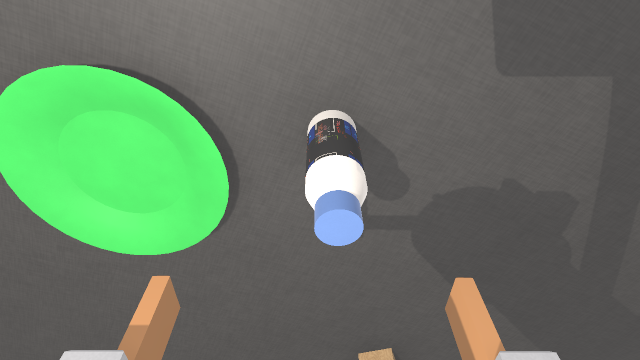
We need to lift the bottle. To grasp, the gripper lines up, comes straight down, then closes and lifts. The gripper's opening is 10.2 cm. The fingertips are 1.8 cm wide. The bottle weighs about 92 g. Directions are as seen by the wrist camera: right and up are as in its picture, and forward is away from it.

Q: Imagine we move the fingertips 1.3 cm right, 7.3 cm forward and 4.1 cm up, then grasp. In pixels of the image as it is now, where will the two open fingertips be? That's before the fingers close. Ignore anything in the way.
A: [250, 179] and [426, 181]

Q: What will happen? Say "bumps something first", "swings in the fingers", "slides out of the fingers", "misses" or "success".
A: slides out of the fingers

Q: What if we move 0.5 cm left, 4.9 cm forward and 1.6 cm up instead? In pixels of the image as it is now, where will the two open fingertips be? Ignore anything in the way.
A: [205, 229] and [404, 230]
